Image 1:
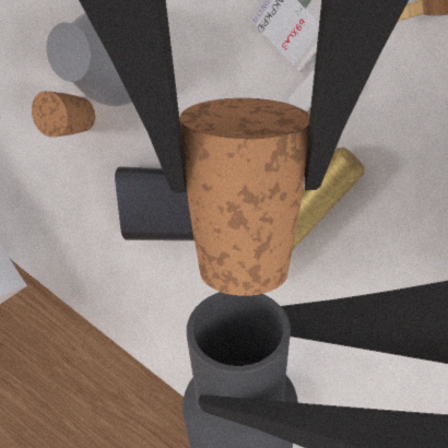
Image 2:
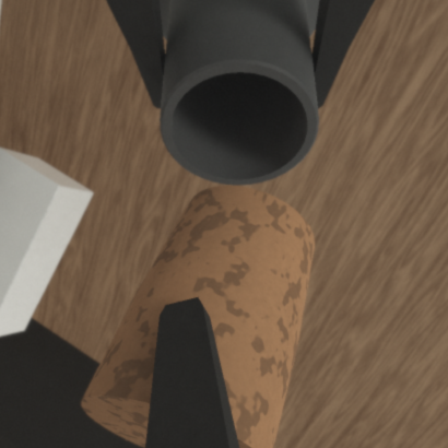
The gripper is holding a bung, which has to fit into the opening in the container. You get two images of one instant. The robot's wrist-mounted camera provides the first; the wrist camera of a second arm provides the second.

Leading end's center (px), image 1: (244, 271)
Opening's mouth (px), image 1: (238, 328)
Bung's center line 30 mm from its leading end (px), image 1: (245, 123)
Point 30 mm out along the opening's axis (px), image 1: (235, 240)
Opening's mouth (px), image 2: (239, 131)
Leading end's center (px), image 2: (249, 231)
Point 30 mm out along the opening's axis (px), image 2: (241, 283)
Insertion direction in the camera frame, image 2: [0.00, -0.86, 0.51]
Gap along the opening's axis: 2.24 cm
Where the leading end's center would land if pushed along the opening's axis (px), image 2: (247, 121)
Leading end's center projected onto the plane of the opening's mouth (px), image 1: (244, 333)

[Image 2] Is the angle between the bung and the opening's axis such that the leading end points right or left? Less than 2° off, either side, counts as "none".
Right

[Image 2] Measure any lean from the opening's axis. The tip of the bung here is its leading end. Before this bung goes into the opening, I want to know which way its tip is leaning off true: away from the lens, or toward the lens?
Toward the lens

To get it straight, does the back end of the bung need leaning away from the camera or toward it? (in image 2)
Toward the camera

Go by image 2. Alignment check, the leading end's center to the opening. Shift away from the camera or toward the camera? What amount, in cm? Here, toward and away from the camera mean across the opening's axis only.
Away, 0.19 cm

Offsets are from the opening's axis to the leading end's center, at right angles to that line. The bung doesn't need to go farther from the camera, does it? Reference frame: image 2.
Yes, it does.

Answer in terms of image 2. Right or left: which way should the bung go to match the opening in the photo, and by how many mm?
Left, 1.3 mm

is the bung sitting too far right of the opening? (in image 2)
yes

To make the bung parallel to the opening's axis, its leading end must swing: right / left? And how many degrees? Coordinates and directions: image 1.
Right, 1°
